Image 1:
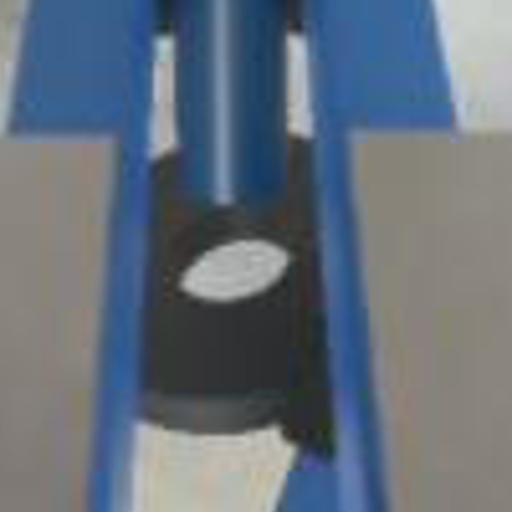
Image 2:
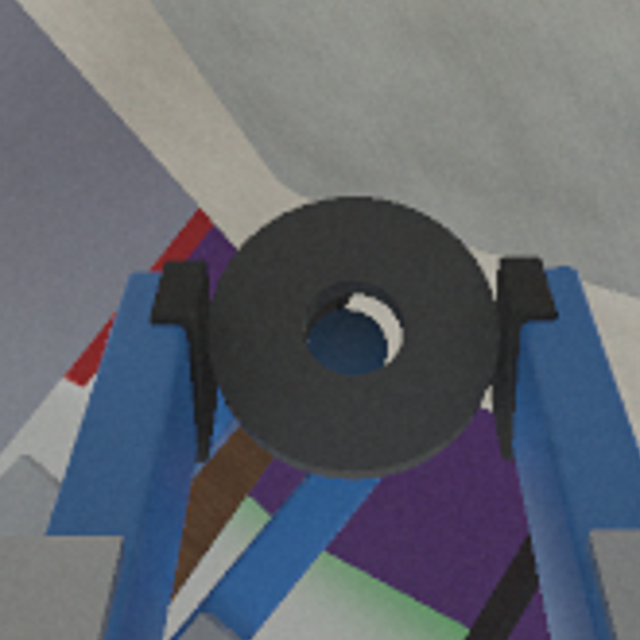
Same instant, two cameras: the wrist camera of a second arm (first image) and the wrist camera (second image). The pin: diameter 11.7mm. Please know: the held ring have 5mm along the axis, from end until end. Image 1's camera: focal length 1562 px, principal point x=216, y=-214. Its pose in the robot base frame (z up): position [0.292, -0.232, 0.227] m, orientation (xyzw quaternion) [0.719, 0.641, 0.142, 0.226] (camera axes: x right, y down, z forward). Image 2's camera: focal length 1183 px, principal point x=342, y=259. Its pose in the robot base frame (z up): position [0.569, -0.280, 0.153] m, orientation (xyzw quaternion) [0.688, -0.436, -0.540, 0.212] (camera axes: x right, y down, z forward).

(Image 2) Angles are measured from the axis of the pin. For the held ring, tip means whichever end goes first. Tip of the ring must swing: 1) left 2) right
1

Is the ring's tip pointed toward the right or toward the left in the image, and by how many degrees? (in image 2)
Toward the right, 5°

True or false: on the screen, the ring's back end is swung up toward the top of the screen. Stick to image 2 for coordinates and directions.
True

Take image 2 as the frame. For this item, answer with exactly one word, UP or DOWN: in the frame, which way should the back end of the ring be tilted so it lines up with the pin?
DOWN
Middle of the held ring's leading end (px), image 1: x=230, y=251
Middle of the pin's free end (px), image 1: x=232, y=168
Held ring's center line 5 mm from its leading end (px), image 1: x=239, y=284
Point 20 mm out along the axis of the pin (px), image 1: x=234, y=316
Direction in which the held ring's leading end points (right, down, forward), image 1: [-0.19, -0.86, -0.48]
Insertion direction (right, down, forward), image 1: [-0.01, -0.91, -0.41]
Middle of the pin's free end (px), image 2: x=347, y=348
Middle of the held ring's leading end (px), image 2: x=353, y=340
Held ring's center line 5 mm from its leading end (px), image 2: x=353, y=327
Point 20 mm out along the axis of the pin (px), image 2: x=358, y=326
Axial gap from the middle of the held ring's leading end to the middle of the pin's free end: 10.8 mm
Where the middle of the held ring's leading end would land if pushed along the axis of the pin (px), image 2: x=347, y=351
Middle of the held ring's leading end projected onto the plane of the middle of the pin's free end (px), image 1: x=229, y=170
